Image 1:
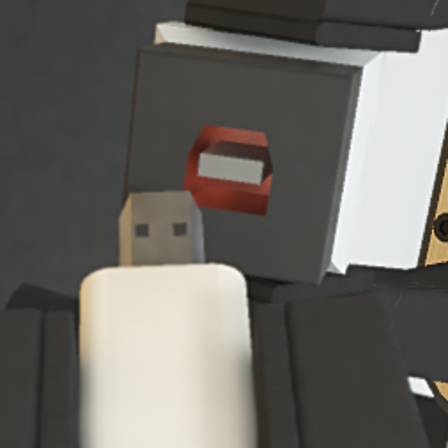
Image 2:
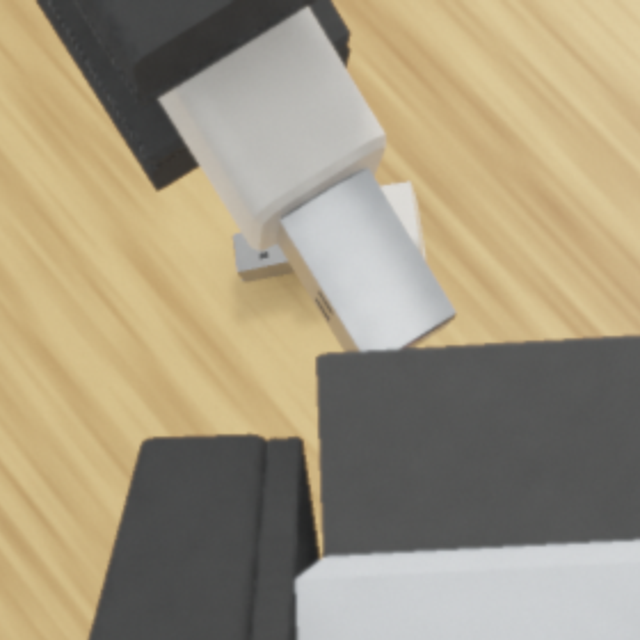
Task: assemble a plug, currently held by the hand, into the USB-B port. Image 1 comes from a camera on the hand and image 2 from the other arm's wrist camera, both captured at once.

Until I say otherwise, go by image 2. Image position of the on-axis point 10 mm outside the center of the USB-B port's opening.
[474, 254]

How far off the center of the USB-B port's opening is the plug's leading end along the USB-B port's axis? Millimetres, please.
5 mm

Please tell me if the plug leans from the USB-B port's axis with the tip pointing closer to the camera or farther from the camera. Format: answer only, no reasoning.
Farther

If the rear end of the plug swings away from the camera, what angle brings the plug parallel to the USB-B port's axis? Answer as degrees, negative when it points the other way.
18

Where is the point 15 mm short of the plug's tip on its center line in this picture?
[297, 164]

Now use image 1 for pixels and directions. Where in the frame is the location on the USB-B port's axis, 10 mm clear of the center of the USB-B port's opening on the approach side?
[210, 184]

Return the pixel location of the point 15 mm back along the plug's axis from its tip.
[164, 329]

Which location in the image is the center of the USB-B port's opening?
[228, 169]

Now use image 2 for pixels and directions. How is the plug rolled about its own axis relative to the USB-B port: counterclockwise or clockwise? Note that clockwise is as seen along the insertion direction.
Counterclockwise

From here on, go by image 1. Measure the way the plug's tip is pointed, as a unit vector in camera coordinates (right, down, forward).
[-0.01, -0.81, 0.59]

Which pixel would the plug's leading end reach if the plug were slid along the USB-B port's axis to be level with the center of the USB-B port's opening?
[172, 210]

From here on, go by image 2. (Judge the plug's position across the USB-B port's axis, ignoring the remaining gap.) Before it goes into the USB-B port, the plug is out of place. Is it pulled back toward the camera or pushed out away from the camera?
Pushed out

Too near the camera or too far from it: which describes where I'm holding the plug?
Too far from it.

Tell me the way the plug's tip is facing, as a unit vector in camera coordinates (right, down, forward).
[0.53, 0.84, 0.12]

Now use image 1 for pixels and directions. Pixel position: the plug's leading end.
[160, 219]

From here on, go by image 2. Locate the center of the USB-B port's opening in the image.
[481, 395]

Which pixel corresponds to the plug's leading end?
[410, 348]

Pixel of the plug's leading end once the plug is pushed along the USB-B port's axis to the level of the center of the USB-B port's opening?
[413, 422]

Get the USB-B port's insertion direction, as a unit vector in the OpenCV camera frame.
[0.04, 0.99, -0.14]

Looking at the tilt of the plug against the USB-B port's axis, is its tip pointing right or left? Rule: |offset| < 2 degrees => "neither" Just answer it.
Right

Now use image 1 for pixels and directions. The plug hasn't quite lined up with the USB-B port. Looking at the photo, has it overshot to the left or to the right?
It has overshot to the left.

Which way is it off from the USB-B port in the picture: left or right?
Left
